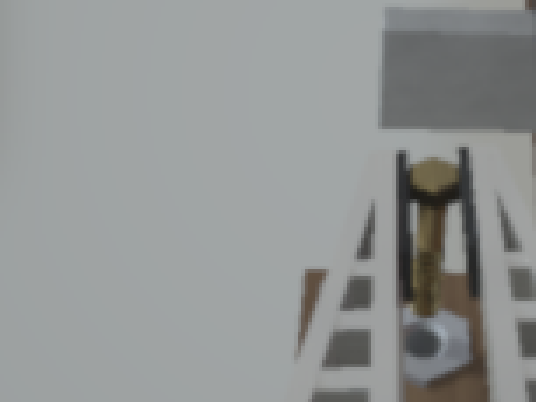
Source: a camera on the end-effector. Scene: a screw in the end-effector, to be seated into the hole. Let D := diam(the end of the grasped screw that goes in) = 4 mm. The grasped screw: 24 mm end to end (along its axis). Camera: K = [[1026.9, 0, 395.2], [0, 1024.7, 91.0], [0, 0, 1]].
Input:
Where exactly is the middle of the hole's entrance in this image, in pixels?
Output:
(423, 339)
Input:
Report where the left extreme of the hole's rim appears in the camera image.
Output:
(404, 337)
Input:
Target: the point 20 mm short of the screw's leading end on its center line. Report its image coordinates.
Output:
(433, 196)
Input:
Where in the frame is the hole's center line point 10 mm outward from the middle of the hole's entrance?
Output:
(427, 287)
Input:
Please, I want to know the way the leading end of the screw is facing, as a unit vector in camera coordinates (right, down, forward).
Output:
[-0.03, 0.83, 0.56]
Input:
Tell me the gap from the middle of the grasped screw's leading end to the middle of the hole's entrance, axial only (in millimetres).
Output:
5.3 mm
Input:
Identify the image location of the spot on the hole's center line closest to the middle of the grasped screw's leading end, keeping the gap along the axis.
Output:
(425, 312)
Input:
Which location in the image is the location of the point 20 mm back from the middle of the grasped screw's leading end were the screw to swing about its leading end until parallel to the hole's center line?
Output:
(433, 196)
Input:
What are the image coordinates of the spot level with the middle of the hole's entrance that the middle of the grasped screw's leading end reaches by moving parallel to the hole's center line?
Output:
(423, 335)
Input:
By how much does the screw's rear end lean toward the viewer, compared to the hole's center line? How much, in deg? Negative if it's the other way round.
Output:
0
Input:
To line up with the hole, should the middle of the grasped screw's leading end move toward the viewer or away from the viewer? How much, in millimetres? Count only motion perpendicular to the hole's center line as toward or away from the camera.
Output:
Toward, 0.7 mm
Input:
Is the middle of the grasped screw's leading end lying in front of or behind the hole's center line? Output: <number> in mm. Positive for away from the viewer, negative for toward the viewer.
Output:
0.7
